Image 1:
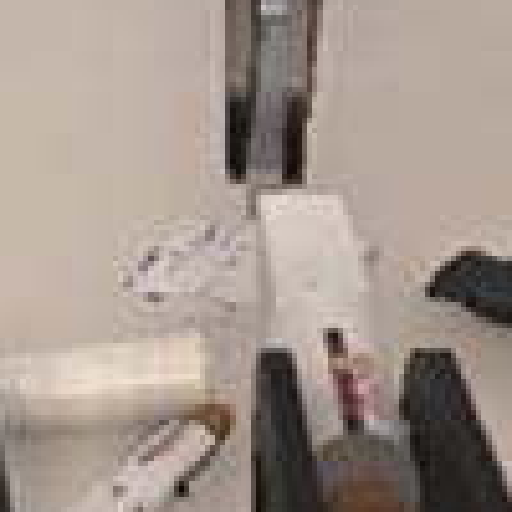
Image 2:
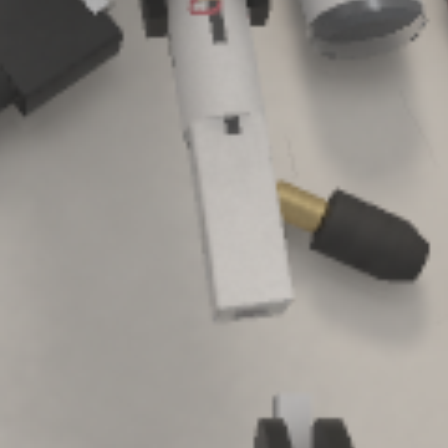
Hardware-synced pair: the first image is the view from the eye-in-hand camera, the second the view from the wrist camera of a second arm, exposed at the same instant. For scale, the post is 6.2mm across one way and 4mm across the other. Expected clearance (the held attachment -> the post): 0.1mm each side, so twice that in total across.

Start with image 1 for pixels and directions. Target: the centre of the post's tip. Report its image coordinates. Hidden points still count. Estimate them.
[262, 195]
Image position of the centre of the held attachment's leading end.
[299, 241]
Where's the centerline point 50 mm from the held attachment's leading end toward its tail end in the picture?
[355, 502]
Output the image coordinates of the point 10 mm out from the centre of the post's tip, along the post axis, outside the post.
[258, 234]
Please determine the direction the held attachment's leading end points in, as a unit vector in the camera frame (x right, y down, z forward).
[-0.01, -0.43, 0.90]
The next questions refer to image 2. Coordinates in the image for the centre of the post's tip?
[291, 396]
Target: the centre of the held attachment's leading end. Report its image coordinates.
[252, 313]
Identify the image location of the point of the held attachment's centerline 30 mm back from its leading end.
[217, 81]
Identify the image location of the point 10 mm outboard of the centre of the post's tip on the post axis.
[289, 315]
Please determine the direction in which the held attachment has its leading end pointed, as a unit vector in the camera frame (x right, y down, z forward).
[0.13, 0.98, -0.14]
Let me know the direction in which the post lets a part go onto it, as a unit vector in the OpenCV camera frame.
[0.00, 0.99, -0.16]
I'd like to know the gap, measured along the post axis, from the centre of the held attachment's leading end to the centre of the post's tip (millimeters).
10.4 mm
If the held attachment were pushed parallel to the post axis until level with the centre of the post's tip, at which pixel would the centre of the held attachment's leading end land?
[253, 397]
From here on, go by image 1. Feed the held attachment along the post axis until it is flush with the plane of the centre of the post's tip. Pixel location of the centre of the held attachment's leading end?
[302, 200]
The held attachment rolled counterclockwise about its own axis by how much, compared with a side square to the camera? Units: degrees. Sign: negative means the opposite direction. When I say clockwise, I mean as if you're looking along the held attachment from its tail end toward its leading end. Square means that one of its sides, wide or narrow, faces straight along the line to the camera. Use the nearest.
-13
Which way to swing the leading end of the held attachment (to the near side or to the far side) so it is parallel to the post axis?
near side
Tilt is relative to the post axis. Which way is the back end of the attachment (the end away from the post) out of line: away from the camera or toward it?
Toward it
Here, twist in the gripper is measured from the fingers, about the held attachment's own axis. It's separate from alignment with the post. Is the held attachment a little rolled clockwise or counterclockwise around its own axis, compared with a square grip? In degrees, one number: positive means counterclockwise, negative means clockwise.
0
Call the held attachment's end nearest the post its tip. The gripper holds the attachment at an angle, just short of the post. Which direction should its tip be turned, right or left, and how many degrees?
Right, 7 degrees
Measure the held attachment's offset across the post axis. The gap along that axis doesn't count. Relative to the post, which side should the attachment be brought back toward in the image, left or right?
Left
